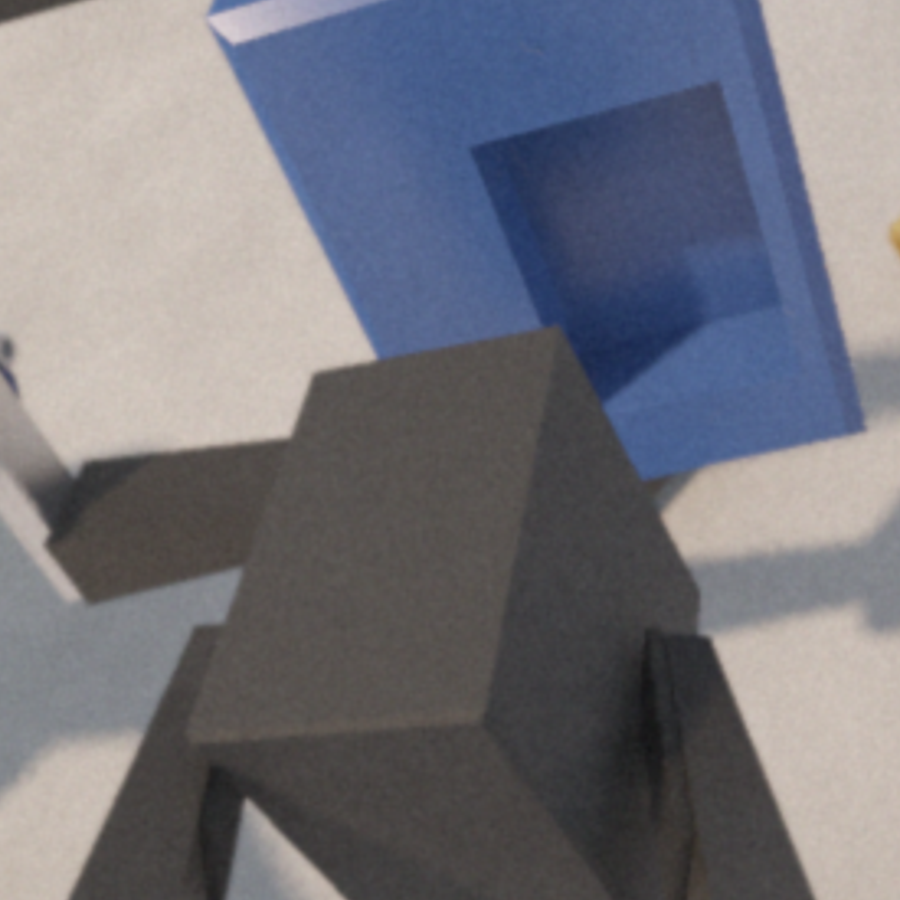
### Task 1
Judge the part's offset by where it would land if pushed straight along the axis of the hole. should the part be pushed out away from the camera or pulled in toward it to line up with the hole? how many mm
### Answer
pulled in toward the camera, 4 mm

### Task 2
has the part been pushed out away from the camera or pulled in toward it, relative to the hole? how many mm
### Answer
pushed out away from the camera, 4 mm

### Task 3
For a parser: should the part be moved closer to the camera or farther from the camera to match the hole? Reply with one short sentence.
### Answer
It should be moved closer to the camera.

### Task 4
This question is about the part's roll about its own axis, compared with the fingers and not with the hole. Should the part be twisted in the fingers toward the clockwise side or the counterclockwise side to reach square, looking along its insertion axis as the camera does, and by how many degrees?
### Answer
the clockwise side, 26 degrees

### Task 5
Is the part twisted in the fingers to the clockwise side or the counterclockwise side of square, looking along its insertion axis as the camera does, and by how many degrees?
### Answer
the counterclockwise side, 26 degrees

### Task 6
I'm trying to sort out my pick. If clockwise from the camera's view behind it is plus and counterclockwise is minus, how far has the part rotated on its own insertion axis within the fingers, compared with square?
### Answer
-26°

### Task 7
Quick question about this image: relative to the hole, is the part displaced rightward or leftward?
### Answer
It's displaced leftward.

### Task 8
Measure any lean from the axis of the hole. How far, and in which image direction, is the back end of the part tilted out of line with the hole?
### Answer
8° to the left

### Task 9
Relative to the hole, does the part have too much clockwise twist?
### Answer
No.

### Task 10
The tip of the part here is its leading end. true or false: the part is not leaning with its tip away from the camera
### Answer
true
